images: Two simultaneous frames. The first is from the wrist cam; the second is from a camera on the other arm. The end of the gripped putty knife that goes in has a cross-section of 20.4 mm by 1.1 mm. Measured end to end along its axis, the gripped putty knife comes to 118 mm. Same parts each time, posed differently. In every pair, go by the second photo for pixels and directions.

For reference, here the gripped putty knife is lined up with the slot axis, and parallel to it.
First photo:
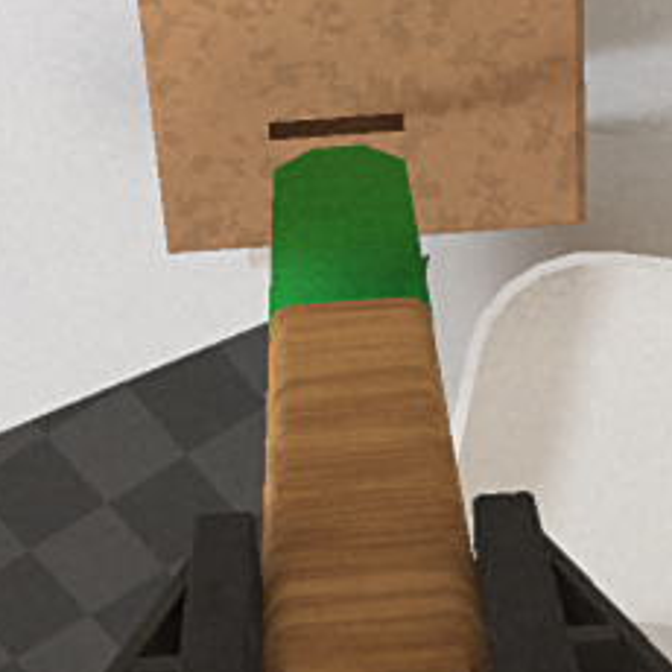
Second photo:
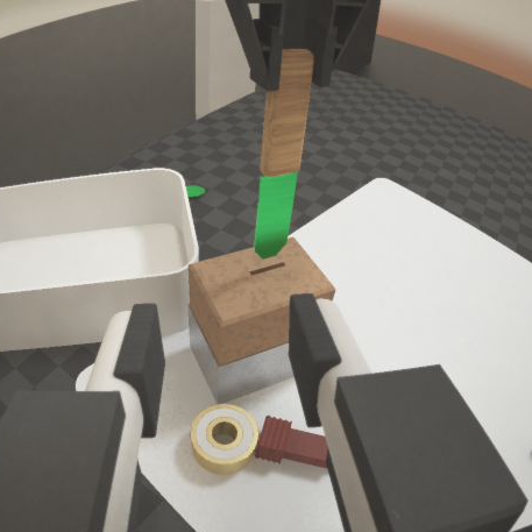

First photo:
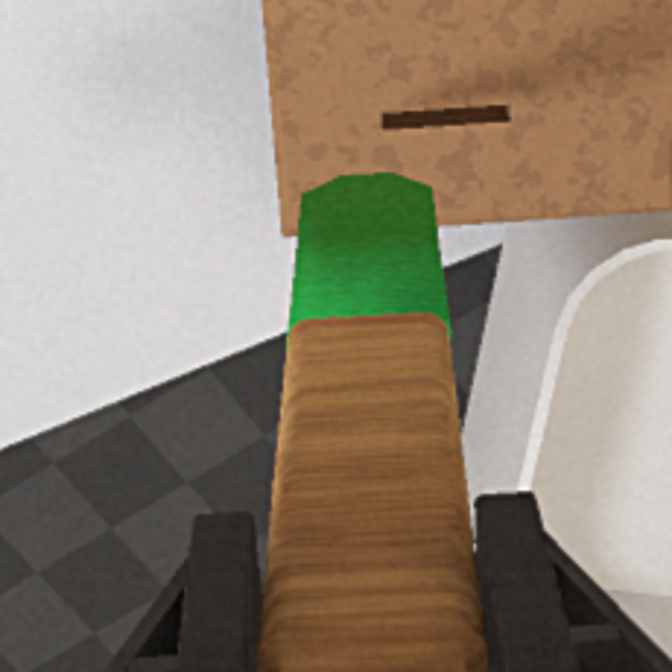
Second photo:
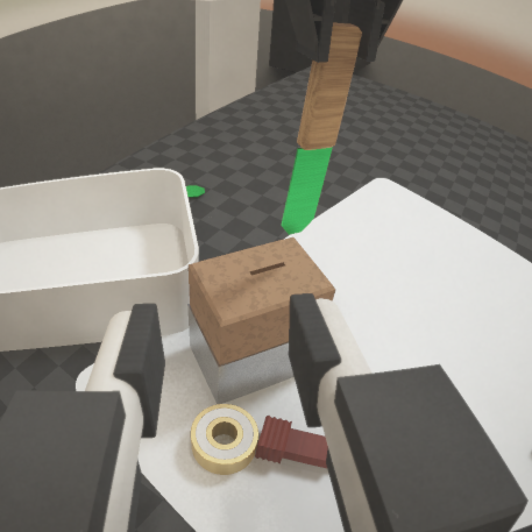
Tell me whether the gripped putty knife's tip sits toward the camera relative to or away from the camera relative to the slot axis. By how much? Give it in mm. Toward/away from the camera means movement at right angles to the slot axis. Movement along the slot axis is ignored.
8.3 mm away

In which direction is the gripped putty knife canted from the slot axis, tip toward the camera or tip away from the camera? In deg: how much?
1° away

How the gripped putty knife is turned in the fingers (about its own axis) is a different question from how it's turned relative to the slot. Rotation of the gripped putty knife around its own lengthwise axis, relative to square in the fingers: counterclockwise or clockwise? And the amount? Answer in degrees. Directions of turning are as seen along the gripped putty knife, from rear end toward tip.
0°

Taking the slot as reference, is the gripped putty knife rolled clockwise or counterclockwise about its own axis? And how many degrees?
0°
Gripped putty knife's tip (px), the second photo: x=294, y=233
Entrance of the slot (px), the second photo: x=267, y=268
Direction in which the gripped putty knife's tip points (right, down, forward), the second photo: [-0.08, 0.70, 0.71]
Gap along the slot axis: 22.4 mm

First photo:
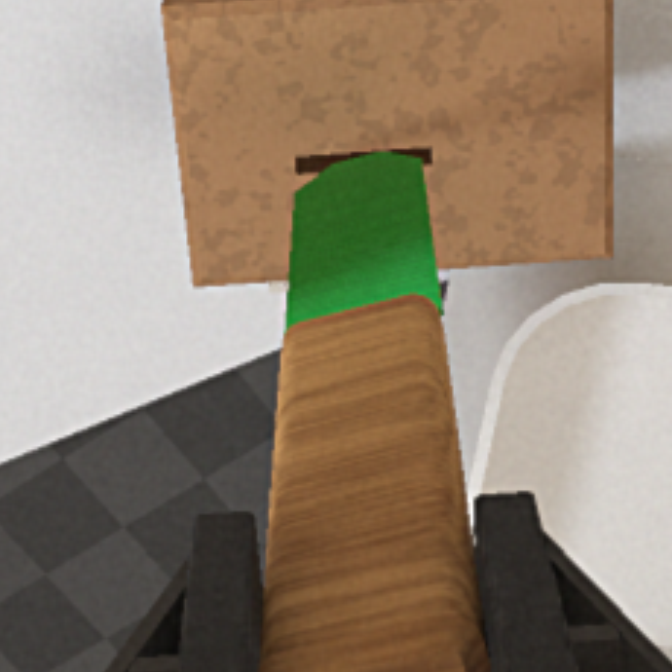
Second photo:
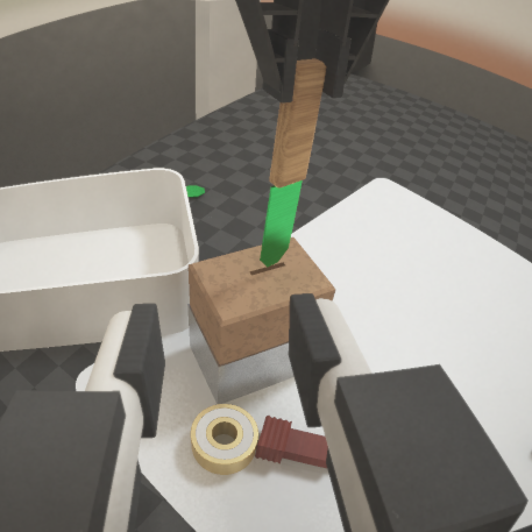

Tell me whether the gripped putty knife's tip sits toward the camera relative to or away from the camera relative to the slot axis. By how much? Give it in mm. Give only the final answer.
1.7 mm toward

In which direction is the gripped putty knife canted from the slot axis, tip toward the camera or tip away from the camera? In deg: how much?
0°

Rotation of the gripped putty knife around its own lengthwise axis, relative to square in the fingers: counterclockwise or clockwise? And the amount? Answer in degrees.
12° counterclockwise

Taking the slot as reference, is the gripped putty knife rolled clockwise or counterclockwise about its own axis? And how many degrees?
12° counterclockwise
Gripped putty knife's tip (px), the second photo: x=272, y=264
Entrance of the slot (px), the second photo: x=267, y=268
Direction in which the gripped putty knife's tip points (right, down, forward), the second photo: [-0.06, 0.71, 0.70]
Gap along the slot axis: 5.4 mm
